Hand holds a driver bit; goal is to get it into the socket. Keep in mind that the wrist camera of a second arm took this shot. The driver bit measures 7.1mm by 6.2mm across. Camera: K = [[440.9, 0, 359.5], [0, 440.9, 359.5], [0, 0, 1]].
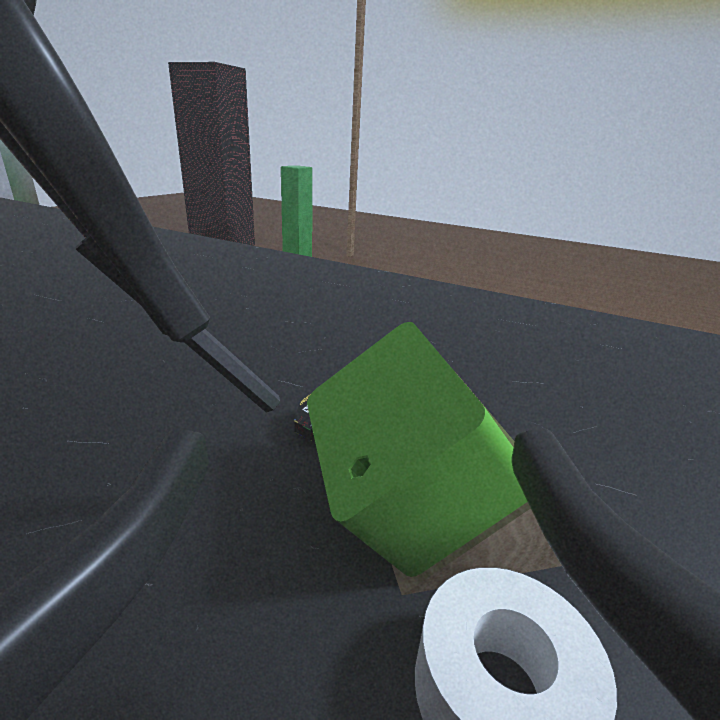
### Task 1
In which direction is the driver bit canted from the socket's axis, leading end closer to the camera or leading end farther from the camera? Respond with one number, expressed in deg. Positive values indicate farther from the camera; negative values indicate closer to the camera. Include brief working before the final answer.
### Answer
Leading end at (273, 404)
50 mm back along its center line: (154, 300)
If it were straight, that would be at (155, 298)
The difference has a component of 0.8 px closer to the camera
At about 0.49 px/mm, that's 0.8 / 0.49 = 1.6 mm
Its rear end leans asin(1.6 / 50) = 2° that way, so its leading end points farther from the camera
=> 2
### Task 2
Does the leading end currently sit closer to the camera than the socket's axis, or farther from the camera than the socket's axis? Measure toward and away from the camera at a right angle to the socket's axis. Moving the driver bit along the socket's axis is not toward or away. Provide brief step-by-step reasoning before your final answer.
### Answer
Leading end at (273, 404), socket at (359, 466)
Gap along the axis ≈ 19.2 mm
Pushed straight in, it lands at (309, 437)
Its miss has a component of 56.9 px farther from the camera
Scale that way ≈ 1.77 px/mm
Offset = 56.9 / 1.77 = 32.1 mm
=> Farther
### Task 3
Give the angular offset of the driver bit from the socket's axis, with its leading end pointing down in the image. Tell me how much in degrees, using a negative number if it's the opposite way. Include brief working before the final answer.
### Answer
Leading end at (273, 404)
50 mm back along its center line: (154, 300)
If it were straight, that would be at (155, 298)
The difference has a component of 1.8 px down in the image
At about 3.65 px/mm, that's 1.8 / 3.65 = 0.5 mm
Its rear end leans asin(0.5 / 50) = 1° that way, so its leading end points up in the image
=> -1
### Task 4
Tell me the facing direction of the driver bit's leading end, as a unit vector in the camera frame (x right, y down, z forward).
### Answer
[0.56, 0.64, 0.53]
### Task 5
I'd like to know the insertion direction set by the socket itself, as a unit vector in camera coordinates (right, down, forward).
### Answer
[0.57, 0.65, 0.50]
